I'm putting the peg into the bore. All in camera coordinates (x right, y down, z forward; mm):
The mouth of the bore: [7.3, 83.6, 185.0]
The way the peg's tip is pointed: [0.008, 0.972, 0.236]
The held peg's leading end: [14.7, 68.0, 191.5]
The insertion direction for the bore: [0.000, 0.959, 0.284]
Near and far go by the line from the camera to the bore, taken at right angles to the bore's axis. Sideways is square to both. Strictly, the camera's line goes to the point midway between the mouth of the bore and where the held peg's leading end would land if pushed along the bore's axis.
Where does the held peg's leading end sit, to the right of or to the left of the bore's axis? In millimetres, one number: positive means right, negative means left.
7
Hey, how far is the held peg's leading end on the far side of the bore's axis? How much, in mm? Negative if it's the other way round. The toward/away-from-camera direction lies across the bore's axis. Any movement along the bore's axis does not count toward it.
11
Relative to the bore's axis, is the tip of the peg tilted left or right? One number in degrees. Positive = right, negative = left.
1
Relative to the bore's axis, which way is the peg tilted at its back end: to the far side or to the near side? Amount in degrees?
far side, 3°
